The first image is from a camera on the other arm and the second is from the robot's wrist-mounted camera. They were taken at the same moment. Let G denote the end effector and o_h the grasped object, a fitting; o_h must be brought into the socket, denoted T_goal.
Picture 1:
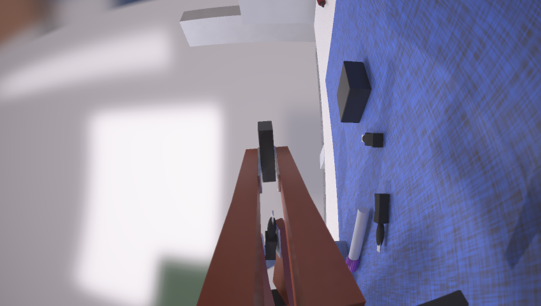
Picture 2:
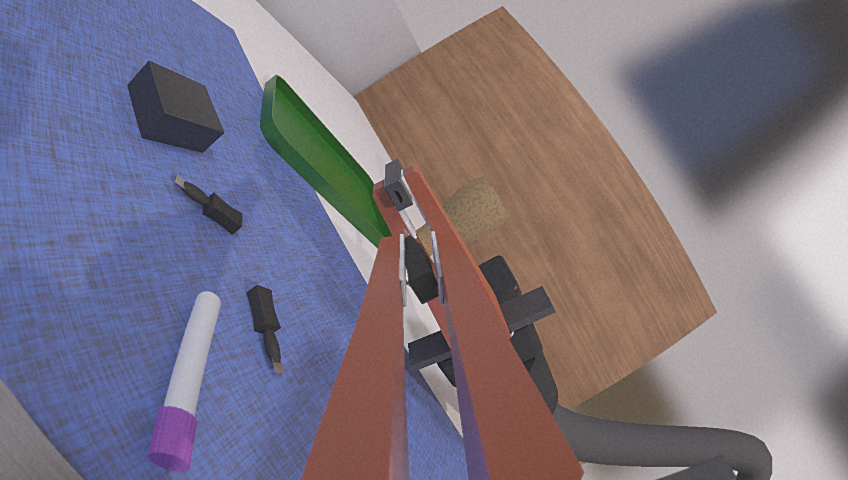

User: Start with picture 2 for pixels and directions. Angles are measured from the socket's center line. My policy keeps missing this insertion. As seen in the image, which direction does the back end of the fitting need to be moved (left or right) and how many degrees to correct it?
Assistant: Left, 6 degrees

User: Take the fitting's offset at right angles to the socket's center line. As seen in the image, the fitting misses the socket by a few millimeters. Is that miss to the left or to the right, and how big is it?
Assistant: To the right, 2.3 mm

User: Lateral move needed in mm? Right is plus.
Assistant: -2.3 mm

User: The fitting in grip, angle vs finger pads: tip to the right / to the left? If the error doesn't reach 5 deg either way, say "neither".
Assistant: left

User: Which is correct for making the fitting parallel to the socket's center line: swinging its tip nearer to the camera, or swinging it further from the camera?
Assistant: nearer

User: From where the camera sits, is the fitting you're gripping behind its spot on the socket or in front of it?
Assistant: Behind

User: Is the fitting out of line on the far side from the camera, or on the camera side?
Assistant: On the far side from the camera, 7.2 mm.
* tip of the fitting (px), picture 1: (272, 212)
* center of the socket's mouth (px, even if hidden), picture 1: (268, 175)
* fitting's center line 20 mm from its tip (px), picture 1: (271, 235)
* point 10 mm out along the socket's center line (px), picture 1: (270, 189)
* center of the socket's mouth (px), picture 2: (398, 196)
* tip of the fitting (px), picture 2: (407, 234)
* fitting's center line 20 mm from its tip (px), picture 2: (415, 257)
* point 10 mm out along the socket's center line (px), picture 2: (399, 205)
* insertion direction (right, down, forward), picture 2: [-0.08, -0.49, 0.87]
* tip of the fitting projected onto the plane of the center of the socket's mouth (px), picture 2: (405, 210)
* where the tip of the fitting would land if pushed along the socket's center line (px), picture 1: (270, 183)
